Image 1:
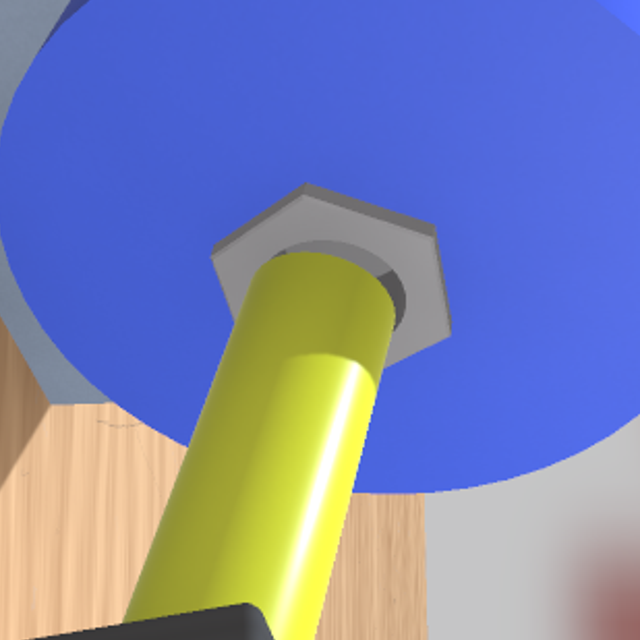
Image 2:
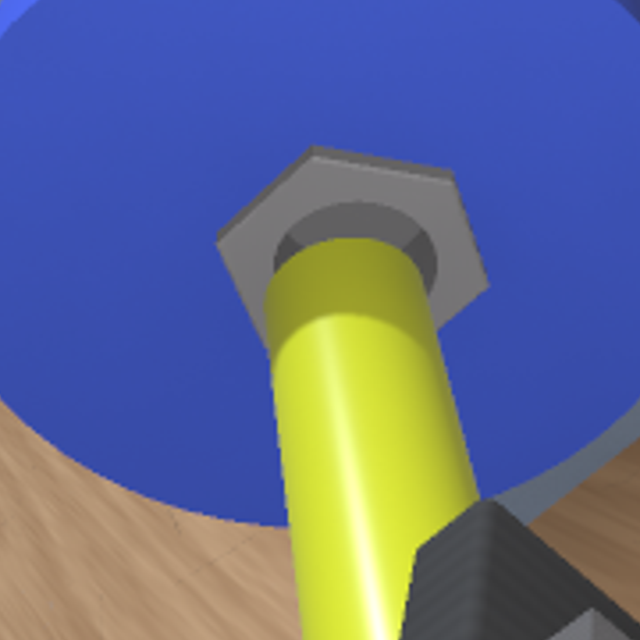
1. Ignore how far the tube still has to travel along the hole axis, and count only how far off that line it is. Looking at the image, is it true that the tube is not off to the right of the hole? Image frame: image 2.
Yes
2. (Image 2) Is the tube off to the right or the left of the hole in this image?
The left
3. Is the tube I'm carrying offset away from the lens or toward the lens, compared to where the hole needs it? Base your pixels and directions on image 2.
It's offset away from the lens.
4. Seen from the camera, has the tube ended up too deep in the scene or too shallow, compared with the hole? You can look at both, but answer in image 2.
Too deep
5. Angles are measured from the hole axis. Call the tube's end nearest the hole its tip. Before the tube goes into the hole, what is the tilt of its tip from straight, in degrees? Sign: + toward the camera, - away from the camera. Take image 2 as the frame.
+2°
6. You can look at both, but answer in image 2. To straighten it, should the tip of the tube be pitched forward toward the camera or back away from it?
The tip should be pitched back away from the camera.
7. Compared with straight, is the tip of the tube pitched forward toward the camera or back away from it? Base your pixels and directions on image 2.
The tip is pitched forward toward the camera.
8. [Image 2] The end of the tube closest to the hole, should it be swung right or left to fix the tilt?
It should be swung right.
